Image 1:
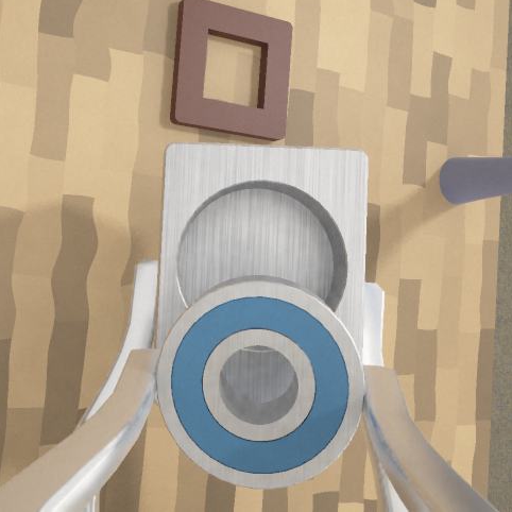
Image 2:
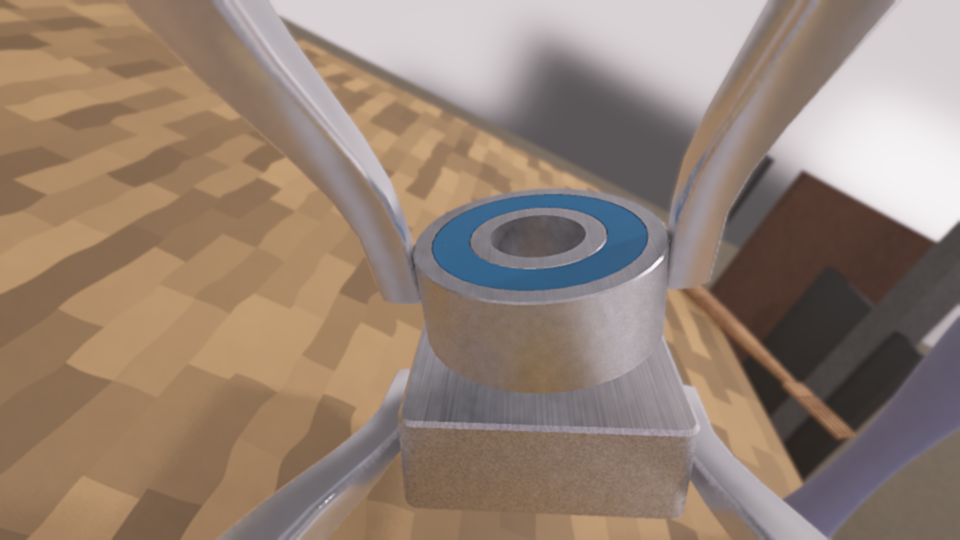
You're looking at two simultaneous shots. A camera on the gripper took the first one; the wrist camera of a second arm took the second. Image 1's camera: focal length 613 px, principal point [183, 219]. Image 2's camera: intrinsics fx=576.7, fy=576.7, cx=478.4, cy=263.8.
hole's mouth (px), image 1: [261, 265]
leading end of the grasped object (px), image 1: [259, 367]
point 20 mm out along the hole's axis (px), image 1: [268, 266]
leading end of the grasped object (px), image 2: [542, 314]
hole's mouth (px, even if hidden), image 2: [540, 316]
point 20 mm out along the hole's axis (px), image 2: [543, 234]
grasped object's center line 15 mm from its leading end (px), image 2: [537, 240]
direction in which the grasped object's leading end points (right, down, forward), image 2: [0.11, 0.87, 0.47]
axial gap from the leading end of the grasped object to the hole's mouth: 14.1 mm
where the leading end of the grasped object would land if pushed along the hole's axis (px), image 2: [539, 378]
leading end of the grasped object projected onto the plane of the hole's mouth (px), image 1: [254, 357]
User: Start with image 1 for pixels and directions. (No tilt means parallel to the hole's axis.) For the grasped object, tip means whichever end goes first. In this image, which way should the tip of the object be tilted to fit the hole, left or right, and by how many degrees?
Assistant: Left, 5 degrees
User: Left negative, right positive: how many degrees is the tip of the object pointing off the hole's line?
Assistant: 5°
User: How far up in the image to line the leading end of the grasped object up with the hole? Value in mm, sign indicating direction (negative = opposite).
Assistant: 23.0
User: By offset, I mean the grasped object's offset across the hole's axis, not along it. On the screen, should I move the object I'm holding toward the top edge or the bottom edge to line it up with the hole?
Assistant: top
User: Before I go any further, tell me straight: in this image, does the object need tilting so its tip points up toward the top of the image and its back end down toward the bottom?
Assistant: No
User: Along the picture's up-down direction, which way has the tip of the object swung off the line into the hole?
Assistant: Upward
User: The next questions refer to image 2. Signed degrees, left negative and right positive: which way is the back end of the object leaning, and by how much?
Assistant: -5°
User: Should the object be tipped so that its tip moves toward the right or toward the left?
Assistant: Its tip should move toward the left.
